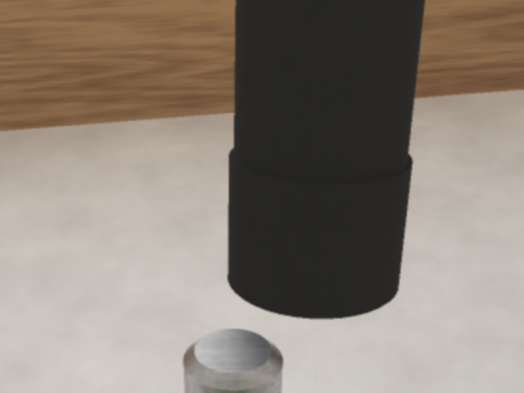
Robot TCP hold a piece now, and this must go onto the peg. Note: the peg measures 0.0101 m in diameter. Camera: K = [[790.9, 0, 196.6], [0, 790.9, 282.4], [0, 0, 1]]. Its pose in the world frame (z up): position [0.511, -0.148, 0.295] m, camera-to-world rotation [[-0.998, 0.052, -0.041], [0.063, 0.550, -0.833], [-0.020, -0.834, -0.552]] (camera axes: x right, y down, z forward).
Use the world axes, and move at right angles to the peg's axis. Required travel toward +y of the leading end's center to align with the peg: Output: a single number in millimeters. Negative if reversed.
11
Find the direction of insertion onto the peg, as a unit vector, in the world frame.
[0.00, 0.06, -1.00]
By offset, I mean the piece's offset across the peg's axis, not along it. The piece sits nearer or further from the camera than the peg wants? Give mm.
Further, 13 mm.
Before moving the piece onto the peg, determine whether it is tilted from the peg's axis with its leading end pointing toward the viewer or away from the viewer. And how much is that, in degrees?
Toward, 5°
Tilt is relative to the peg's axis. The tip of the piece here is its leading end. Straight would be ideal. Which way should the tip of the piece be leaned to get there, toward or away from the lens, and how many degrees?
Away from the lens, 5°
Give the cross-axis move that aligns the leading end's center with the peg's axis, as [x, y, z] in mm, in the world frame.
[10.0, 11.3, 0.7]
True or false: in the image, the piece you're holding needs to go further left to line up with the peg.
True
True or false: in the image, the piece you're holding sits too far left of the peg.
False
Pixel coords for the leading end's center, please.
x=311, y=281
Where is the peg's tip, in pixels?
x=232, y=349
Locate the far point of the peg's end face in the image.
x=235, y=328
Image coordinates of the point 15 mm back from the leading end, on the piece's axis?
x=319, y=150
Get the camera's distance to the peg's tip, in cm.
7.9 cm
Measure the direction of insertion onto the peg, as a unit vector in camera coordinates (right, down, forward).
[0.02, 0.87, 0.50]
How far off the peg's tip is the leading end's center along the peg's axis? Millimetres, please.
1 mm
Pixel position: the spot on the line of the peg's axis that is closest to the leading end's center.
x=232, y=342
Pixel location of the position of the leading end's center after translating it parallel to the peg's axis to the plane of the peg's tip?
x=311, y=287
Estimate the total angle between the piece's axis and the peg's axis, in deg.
5°
